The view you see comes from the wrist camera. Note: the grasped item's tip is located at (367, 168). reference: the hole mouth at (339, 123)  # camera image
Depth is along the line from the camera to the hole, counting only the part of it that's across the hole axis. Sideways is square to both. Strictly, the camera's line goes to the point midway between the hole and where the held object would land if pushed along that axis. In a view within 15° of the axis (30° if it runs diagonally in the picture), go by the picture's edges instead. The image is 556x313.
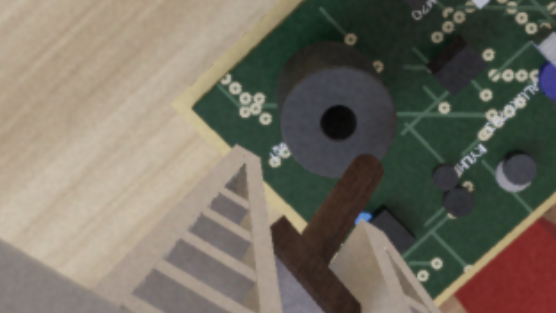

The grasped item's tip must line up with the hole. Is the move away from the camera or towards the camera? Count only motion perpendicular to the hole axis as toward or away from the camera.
towards

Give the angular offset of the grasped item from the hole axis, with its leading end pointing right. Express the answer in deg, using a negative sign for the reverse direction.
19

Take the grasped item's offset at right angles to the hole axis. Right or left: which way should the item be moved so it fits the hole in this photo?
left

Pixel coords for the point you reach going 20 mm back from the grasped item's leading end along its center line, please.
(333, 220)

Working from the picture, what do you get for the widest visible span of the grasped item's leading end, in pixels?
34

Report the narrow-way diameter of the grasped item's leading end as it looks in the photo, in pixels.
30

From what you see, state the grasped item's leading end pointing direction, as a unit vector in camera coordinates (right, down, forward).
[0.35, -0.16, 0.92]

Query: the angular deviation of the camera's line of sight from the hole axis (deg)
18

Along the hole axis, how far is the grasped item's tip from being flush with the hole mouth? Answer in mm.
5.0 mm

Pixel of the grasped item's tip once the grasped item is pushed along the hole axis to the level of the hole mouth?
(363, 157)

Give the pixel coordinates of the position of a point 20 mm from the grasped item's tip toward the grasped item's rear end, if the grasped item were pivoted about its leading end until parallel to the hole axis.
(388, 222)
